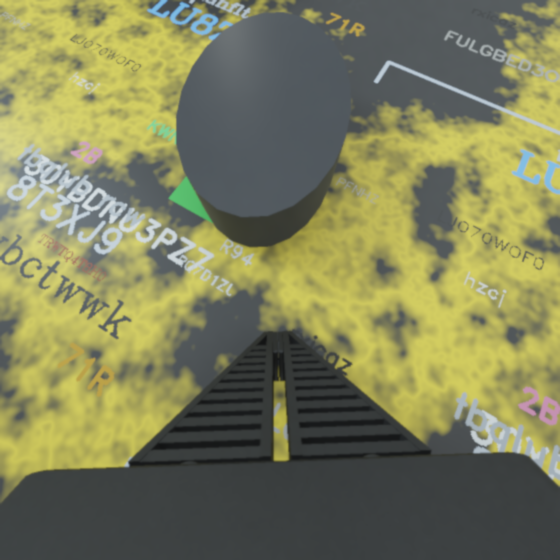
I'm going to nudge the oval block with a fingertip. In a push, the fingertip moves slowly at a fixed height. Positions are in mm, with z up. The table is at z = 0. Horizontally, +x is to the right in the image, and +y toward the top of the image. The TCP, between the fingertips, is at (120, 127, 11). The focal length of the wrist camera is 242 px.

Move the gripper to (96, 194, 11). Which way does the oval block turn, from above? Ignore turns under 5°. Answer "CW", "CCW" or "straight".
CW

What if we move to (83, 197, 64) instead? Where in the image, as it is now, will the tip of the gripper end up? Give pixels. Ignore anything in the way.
(159, 113)
